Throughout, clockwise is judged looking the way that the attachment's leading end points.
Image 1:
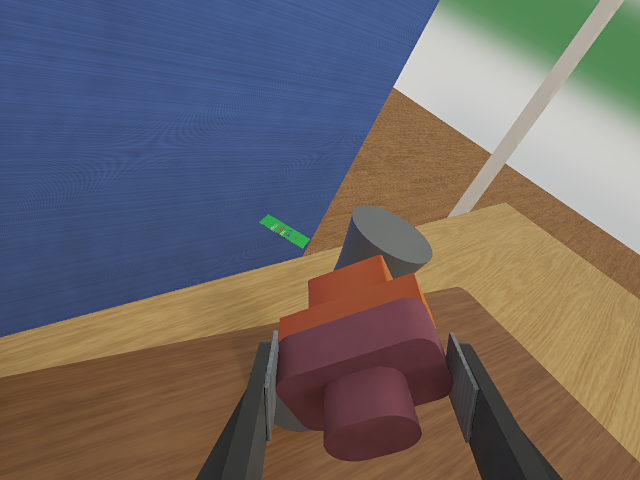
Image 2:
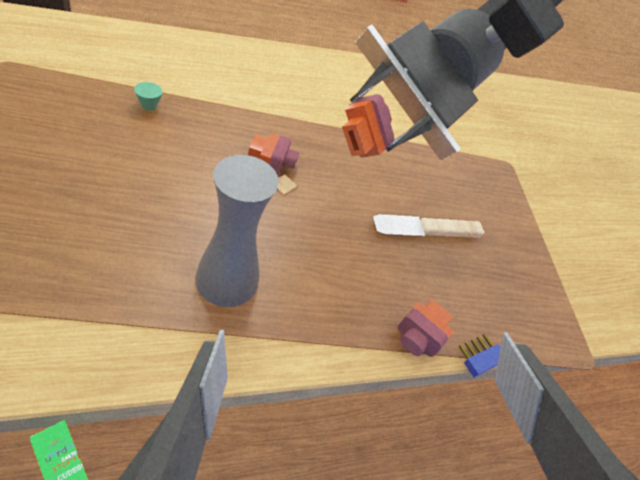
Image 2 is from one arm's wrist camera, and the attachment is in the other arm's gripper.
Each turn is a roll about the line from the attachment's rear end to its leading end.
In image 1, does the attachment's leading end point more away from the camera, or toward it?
Away
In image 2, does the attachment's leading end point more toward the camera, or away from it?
Toward
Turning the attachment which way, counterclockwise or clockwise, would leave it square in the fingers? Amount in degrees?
24° clockwise
